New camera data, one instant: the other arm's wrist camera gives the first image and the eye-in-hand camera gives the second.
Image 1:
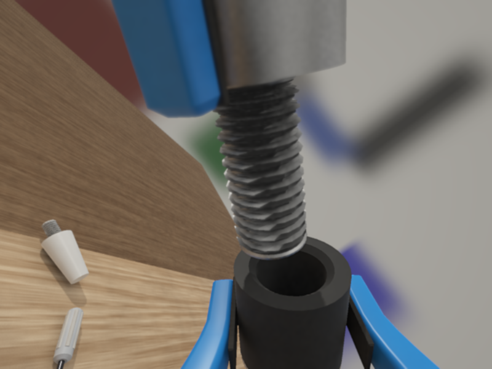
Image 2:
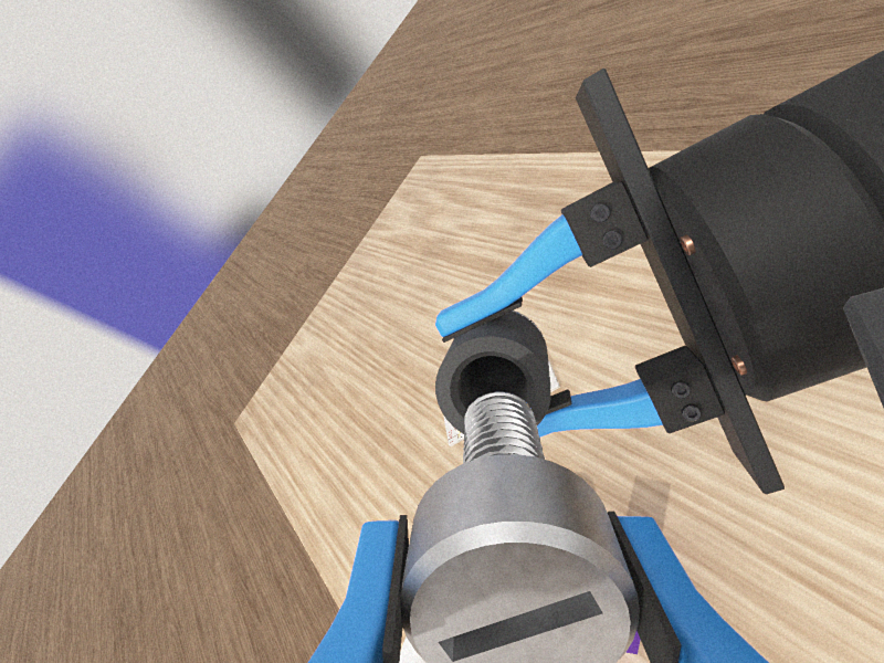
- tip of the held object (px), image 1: x=272, y=237
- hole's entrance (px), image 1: x=290, y=264
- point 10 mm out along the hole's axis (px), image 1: x=290, y=235
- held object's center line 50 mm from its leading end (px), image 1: x=247, y=40
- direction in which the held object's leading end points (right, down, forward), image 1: [0.15, 0.89, 0.42]
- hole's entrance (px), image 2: x=491, y=391
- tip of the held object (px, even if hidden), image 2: x=499, y=421
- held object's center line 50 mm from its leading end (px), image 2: x=512, y=566
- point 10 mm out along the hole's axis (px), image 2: x=489, y=406
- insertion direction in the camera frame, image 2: [0.18, -0.29, 0.94]
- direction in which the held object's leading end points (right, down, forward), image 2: [0.07, -0.34, 0.94]
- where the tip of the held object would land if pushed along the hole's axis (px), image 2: x=501, y=406
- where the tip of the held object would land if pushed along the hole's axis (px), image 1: x=272, y=266
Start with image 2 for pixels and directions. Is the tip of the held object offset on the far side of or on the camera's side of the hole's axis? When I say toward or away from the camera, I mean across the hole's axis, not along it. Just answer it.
far side
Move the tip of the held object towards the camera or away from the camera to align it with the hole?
towards
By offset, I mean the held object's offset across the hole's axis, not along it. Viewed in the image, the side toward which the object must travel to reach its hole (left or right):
Left
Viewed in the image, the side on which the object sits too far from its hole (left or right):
Right
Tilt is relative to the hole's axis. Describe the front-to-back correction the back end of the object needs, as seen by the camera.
Leaning toward the camera
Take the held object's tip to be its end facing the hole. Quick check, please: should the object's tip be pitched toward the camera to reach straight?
No
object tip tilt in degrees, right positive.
-7
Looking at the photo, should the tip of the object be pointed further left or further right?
It should be pointed further right.
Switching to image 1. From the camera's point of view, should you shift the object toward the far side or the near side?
The far side
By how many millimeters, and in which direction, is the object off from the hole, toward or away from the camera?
1 mm toward the camera
